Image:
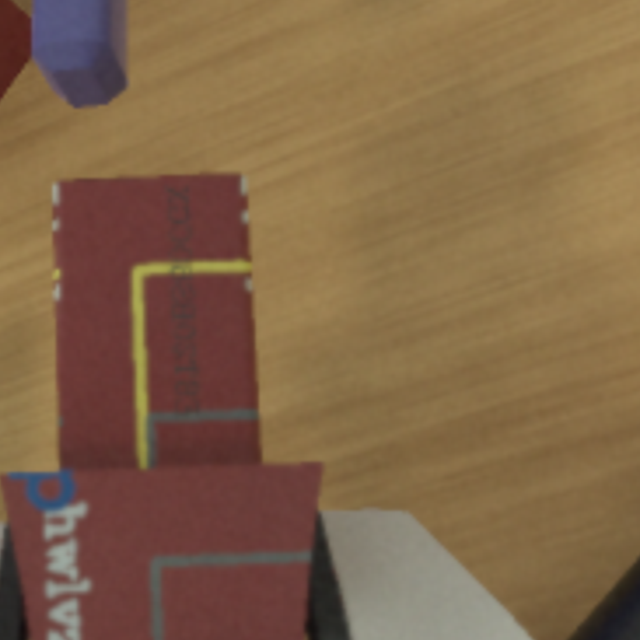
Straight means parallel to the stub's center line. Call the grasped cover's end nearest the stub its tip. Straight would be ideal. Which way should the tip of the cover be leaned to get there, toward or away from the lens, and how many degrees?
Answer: Away from the lens, 6°
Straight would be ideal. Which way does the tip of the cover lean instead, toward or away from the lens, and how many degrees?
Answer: Toward the lens, 6°
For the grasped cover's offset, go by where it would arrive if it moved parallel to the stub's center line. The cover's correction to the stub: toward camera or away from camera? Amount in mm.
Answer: Away from camera, 2 mm.
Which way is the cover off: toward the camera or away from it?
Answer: Toward the camera, 2 mm.
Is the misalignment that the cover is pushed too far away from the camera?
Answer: No
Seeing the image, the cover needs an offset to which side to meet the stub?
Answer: The left
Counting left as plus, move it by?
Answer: 6 mm
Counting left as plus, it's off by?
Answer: -6 mm
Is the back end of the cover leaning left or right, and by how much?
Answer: Right, 2°
